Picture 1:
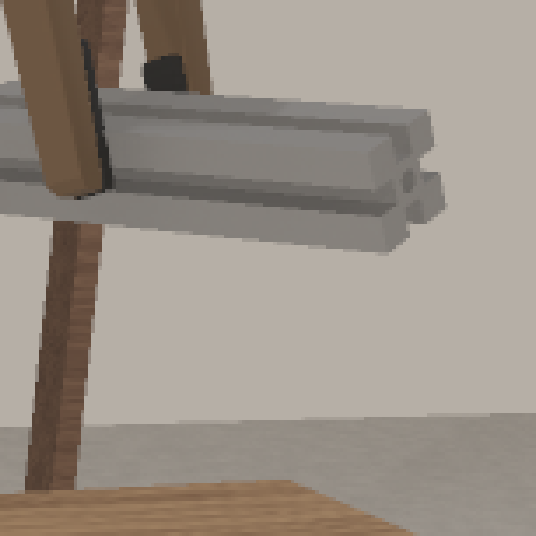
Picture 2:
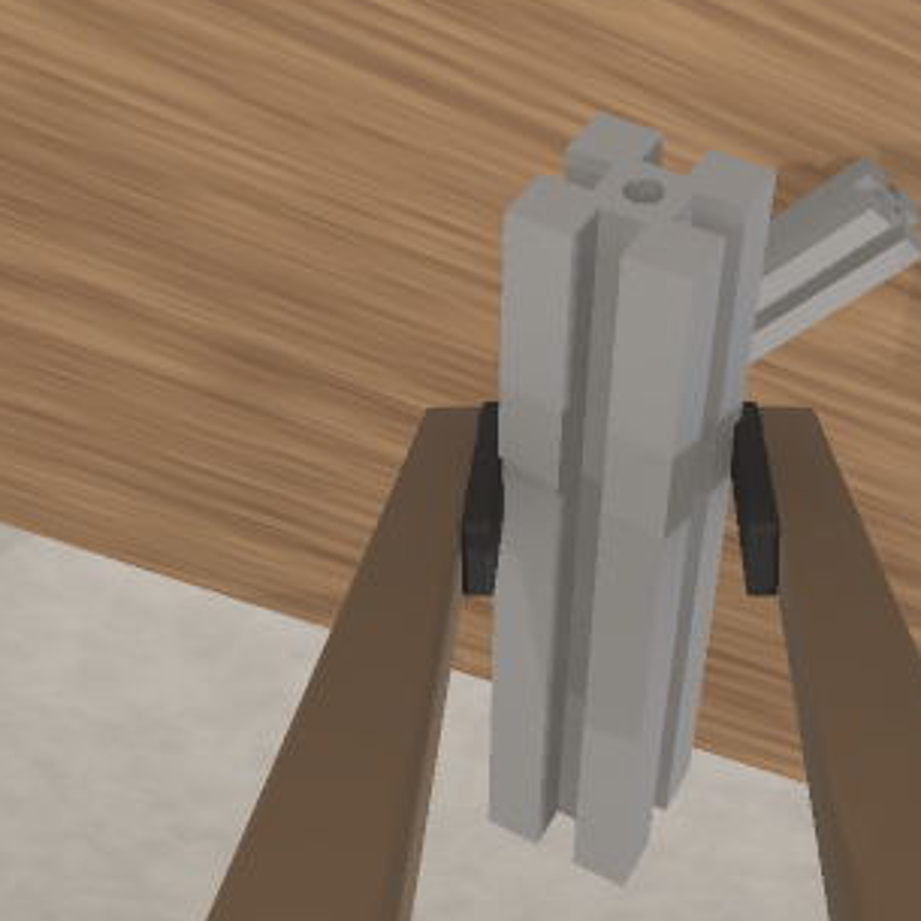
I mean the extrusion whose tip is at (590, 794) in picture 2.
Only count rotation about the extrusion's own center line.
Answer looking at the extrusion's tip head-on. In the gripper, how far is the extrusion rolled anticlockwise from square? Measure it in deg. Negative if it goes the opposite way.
+27
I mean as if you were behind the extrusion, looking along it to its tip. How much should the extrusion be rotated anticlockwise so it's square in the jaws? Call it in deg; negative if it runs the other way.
+27
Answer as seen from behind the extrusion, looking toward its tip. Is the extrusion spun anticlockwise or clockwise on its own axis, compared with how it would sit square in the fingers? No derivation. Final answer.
clockwise
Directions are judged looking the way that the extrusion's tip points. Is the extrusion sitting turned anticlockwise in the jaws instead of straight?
no
